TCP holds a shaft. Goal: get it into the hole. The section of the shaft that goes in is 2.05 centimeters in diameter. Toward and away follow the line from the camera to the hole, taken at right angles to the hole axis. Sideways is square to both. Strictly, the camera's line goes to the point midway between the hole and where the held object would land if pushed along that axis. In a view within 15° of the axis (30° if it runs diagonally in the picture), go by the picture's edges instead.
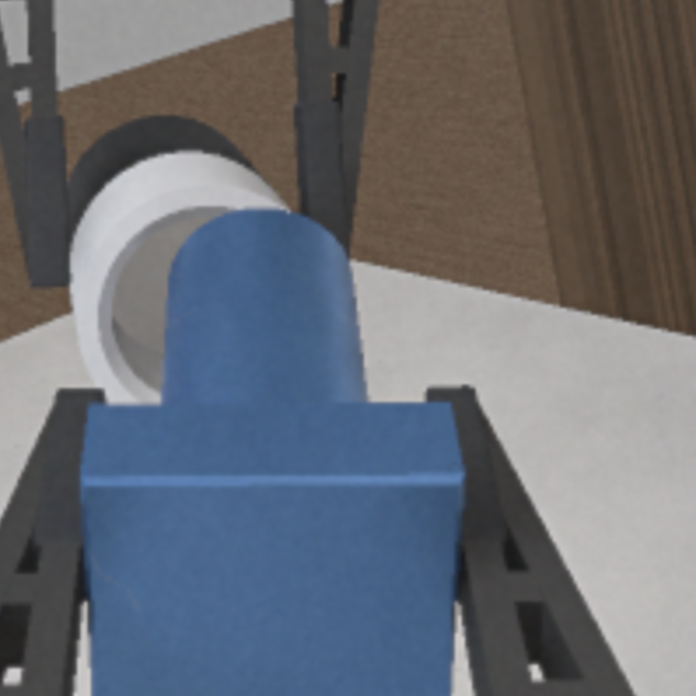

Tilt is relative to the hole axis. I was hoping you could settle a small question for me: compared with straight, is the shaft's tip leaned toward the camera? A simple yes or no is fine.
Yes
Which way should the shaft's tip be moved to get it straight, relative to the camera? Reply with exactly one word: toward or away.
away
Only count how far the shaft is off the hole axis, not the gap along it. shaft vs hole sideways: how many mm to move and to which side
6.6 mm, left
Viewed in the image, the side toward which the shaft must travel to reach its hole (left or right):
Left
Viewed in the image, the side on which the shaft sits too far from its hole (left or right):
Right
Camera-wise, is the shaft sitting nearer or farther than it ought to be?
nearer
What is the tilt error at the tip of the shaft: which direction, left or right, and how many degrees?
Right, 16.0°
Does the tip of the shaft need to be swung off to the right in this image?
No.
